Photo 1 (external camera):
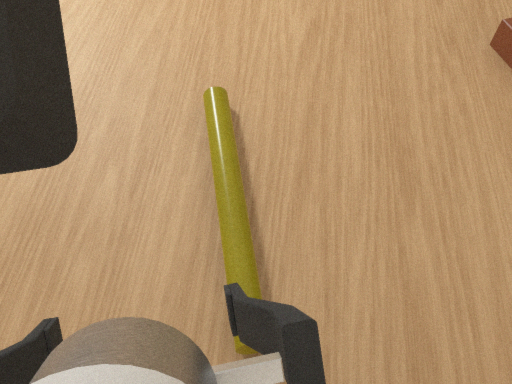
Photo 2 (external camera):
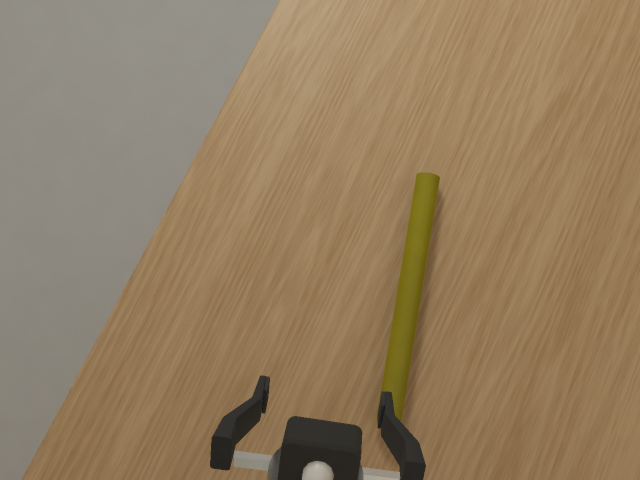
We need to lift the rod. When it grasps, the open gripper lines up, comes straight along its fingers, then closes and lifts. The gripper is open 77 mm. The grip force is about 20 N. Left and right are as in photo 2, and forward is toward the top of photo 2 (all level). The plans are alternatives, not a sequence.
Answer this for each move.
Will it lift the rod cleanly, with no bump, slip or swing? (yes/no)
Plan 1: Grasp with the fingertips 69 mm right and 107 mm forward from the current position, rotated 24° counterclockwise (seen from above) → no
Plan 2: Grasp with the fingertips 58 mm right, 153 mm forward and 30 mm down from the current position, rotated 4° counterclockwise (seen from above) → yes
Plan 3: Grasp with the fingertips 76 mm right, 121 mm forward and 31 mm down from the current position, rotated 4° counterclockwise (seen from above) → yes
